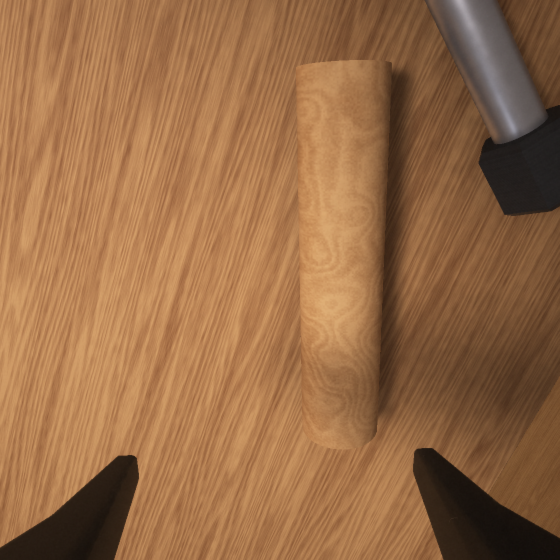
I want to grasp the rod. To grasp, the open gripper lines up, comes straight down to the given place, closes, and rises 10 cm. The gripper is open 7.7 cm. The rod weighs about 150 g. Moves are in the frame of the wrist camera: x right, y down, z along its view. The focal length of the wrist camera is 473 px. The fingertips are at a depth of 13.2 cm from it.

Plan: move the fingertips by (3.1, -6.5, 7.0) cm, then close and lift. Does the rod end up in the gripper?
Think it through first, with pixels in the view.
Open fingertips: (259, 250) and (438, 247)
Their height above the table: 4.9 cm
Way in: clear.
Between the pads: nothing. They close 0.8 cm short of it.
Answer: No
